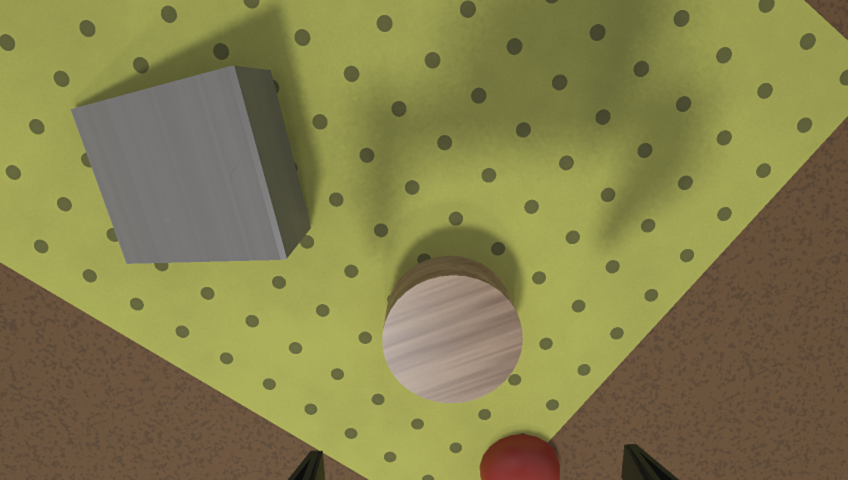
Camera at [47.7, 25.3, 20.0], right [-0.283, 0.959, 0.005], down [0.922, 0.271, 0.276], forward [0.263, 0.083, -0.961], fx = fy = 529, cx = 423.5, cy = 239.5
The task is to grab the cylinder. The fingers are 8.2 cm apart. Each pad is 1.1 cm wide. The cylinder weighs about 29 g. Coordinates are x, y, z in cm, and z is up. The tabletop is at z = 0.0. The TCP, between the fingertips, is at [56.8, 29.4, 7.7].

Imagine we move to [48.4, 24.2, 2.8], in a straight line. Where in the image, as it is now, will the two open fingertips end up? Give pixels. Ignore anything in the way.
[252, 102] and [513, 97]

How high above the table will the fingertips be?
2.8 cm

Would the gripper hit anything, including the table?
Yes

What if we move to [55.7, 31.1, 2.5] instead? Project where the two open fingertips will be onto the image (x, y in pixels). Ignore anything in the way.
[400, 354] and [624, 349]
